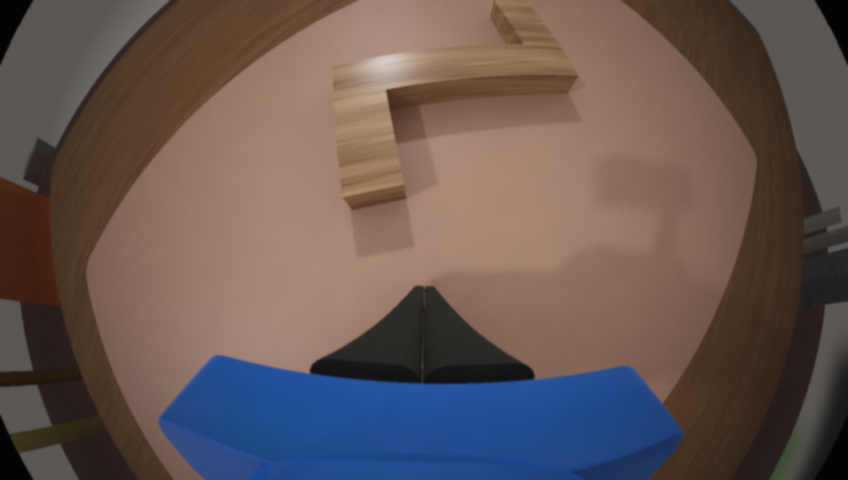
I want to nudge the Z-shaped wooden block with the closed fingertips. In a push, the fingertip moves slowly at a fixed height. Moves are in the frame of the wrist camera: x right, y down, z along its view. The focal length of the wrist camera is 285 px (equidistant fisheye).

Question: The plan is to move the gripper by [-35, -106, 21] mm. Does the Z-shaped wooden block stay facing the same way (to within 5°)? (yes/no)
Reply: no
